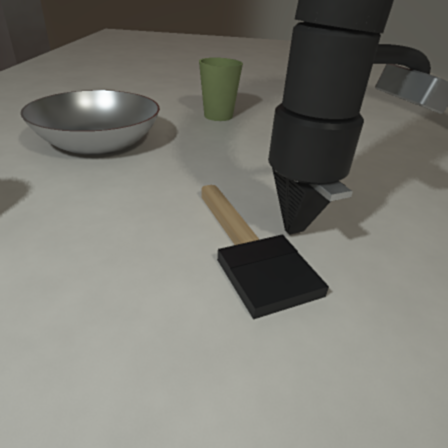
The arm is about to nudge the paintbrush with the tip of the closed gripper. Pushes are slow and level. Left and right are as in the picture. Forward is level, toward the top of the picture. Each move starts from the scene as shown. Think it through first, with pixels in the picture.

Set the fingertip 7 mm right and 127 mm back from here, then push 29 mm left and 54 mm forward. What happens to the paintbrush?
Center of mass: (253, 250)
Path: (333, 339) to (281, 282)
The line of the push goes through the center of mass.
That leaves almost no lever to turn it.
Answer: It slides along with almost no turn.

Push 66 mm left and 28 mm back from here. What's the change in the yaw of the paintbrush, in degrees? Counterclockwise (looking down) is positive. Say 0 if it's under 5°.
Center of mass: (253, 250)
Path: (294, 230) to (227, 245)
Looking along the push, its line passes 14 mm right of the center of mass.
Pushing on the right turns it counterclockwise.
Answer: 22

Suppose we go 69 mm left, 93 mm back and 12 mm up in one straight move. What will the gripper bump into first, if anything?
Path of the gripper's tip: (294, 230) to (225, 286)
Height above the table: 5 mm to 18 mm
After 13 mm, a finger hits the paintbrush at (282, 234).
Answer: The paintbrush

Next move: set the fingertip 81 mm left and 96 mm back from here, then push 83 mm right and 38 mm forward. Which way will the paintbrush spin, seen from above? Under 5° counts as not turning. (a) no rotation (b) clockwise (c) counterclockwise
Center of mass: (253, 250)
Path: (209, 300) to (308, 271)
Looking along the push, its line passes 41 mm right of the center of mass.
Pushing on the right turns it counterclockwise.
Answer: c

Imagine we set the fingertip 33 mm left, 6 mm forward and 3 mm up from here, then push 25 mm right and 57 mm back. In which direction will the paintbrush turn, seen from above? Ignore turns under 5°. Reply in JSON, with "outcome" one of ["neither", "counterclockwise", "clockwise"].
Center of mass: (253, 250)
Path: (260, 223) to (294, 263)
Looking along the push, its line passes 25 mm left of the center of mass.
Pushing on the left turns it clockwise.
Answer: {"outcome": "clockwise"}

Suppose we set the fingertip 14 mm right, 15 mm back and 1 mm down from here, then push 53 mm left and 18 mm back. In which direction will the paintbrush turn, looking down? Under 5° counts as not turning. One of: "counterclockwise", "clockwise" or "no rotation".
Center of mass: (253, 250)
Path: (311, 241) to (258, 251)
The line of the push goes through the center of mass.
That leaves almost no lever to turn it.
Answer: no rotation

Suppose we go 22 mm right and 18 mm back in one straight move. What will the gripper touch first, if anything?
Path of the gripper's tip: (294, 230) to (320, 242)
Height above the table: 5 mm to 5 mm
Nothing is in the way.
Answer: Nothing

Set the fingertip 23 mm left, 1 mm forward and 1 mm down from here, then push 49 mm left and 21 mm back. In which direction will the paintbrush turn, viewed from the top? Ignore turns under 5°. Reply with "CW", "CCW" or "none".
Center of mass: (253, 250)
Path: (270, 229) to (221, 240)
Looking along the push, its line passes 24 mm right of the center of mass.
Pushing on the right turns it counterclockwise.
Answer: CCW
